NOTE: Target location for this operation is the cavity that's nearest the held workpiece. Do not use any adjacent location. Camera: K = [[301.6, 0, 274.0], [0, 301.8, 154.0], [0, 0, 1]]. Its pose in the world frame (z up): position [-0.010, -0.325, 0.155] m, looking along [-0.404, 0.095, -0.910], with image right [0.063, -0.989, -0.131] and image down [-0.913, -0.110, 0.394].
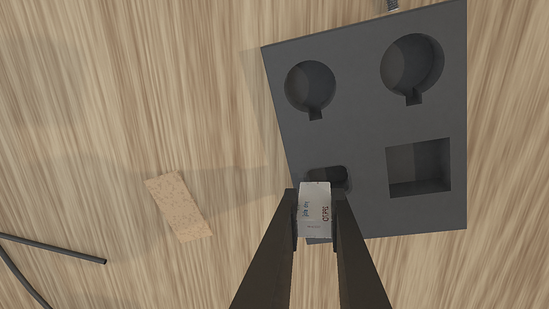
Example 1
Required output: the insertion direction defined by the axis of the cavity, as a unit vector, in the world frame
[0.00, 0.00, -1.00]

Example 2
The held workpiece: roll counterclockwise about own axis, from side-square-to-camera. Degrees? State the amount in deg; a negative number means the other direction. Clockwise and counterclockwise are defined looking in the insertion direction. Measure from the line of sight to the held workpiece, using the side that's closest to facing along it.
3

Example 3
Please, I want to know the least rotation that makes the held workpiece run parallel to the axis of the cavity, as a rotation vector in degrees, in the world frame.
[0, 0, 0]

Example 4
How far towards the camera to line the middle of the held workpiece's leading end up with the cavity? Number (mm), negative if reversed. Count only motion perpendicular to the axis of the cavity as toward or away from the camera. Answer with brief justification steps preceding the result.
Leading end at (315,189), cavity at (327,182)
Gap along the axis ≈ 6.4 mm
Pushed straight in, it lands at (315,183)
Its miss has a component of 1.0 px farther from the camera
Scale that way ≈ 1.72 px/mm
Offset = 1.0 / 1.72 = 0.6 mm
Final answer: 0.6

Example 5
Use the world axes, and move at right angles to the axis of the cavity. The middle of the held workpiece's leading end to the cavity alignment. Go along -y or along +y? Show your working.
Move right ≈ 6.4 mm, along [0.14, -0.99, 0.00]
Move farther from the camera ≈ -0.6 mm, along [-0.99, -0.14, 0.00]
y: 6.4 × -0.99 + -0.6 × -0.14 = -6.3 mm
Final answer: -y

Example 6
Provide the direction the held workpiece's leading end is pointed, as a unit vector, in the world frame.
[0.00, 0.00, -1.00]

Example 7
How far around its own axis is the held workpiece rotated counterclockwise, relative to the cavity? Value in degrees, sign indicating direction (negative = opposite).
-9

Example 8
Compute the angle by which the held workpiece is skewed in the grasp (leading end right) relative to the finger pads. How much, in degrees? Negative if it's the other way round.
0

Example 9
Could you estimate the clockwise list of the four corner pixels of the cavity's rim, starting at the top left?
(304,171), (346,165), (350,192), (310,198)

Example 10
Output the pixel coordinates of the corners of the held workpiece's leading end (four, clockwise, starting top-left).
(301,182), (328,182), (328,196), (302,196)

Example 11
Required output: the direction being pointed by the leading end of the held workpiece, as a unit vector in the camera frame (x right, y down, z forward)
[0.14, -0.39, 0.91]
